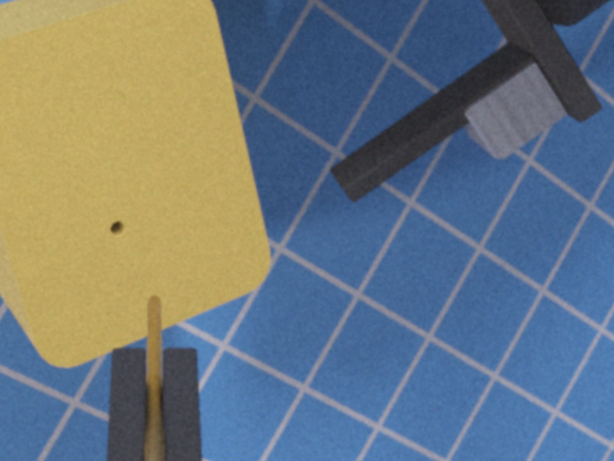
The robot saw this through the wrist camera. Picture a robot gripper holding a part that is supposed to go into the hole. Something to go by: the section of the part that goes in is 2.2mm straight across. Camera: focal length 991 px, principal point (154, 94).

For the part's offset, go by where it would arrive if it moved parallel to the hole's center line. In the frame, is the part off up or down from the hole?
down

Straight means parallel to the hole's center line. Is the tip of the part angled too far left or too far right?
Too far right

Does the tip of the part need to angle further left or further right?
Further left

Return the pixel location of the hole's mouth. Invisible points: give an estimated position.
(117, 228)

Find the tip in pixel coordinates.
(154, 295)

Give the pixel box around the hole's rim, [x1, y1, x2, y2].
[111, 221, 124, 236]

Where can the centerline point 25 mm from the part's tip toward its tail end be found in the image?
(154, 350)

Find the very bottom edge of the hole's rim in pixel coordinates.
(118, 235)

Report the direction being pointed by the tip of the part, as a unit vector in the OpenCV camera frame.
[0.00, -0.13, 0.99]

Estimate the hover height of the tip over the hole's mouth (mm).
27.7 mm

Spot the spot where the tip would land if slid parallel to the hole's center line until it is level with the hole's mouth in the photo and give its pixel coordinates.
(103, 248)

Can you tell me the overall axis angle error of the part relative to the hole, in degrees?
21.7°
